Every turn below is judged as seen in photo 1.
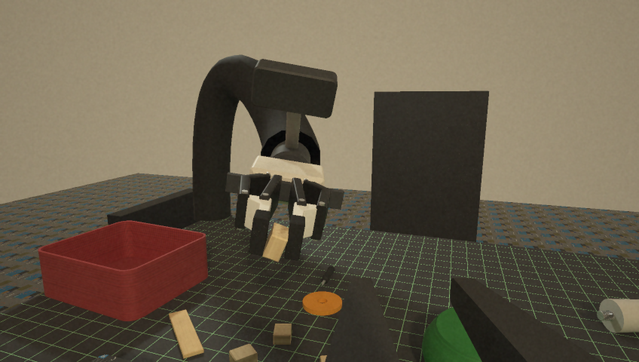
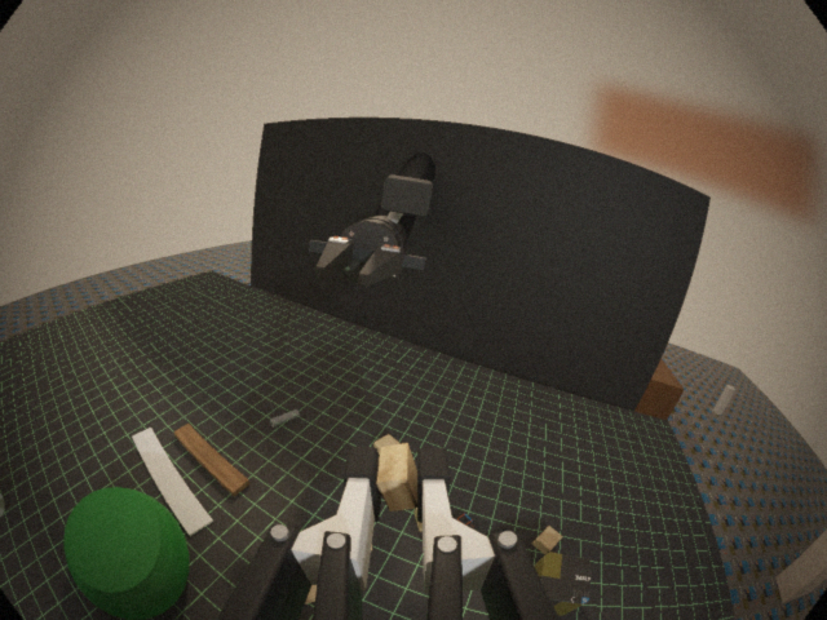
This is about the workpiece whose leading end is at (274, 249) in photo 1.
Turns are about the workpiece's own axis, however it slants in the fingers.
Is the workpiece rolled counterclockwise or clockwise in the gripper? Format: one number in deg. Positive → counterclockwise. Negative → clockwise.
-13
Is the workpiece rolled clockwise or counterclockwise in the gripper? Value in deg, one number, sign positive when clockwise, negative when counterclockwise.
13
